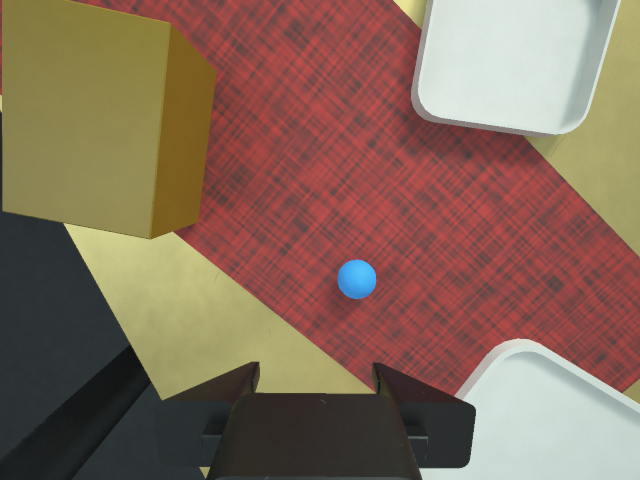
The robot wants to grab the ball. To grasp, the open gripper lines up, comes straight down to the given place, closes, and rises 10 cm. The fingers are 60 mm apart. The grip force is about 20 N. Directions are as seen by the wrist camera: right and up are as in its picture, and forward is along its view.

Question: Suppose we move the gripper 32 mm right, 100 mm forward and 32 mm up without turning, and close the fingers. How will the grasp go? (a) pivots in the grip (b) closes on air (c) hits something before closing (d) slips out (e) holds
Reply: e

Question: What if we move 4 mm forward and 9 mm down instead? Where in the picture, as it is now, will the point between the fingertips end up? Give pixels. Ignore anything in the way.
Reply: (316, 381)

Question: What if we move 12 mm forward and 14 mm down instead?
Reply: (316, 384)

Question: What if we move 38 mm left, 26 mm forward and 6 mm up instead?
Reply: (254, 341)

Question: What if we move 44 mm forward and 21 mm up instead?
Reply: (316, 310)

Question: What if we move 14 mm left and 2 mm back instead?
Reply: (289, 371)

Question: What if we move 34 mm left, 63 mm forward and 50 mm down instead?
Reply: (270, 401)

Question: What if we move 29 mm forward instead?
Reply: (316, 350)

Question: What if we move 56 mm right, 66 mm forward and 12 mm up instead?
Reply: (391, 316)
